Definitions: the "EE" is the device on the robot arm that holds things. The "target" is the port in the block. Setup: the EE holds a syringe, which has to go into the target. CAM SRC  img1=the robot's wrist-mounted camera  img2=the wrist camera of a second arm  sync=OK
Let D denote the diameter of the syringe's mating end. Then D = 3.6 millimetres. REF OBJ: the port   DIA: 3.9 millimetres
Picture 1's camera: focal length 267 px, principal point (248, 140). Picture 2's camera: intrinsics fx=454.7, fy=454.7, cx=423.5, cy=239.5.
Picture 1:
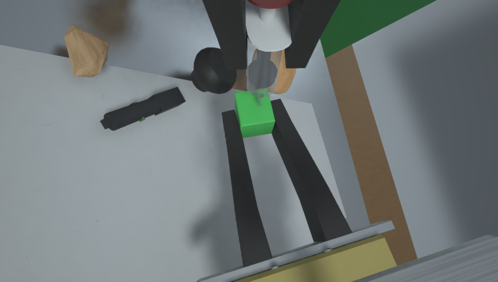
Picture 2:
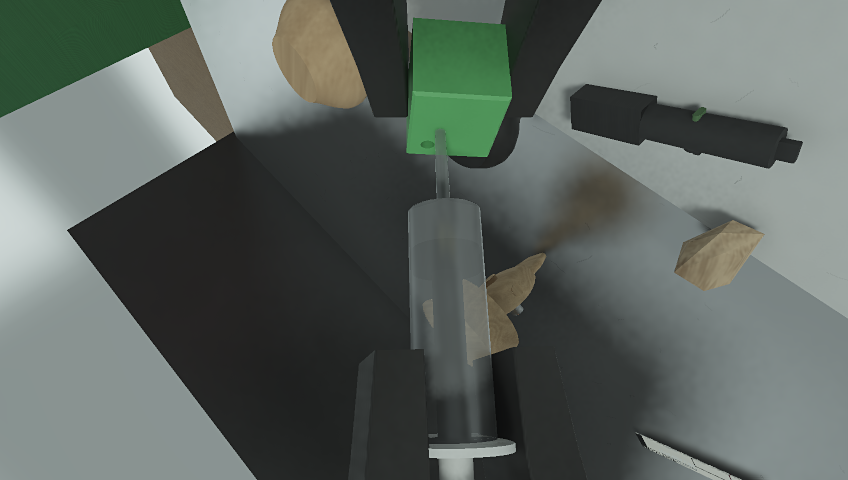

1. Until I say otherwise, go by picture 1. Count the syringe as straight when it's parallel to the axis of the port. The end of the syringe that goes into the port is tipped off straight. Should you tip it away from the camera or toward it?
away
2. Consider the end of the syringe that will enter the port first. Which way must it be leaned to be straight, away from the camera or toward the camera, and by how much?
Away from the camera, 1.8°
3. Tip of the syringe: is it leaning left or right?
Right.
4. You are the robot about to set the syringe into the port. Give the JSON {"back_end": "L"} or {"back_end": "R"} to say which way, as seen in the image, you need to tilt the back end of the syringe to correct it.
{"back_end": "R"}
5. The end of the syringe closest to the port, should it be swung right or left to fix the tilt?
It should be swung left.
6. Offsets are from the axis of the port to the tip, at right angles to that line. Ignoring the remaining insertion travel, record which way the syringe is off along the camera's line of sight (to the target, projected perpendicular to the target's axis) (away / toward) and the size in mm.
Toward, 7 mm
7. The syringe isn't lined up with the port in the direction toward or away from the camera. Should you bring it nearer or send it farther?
Farther
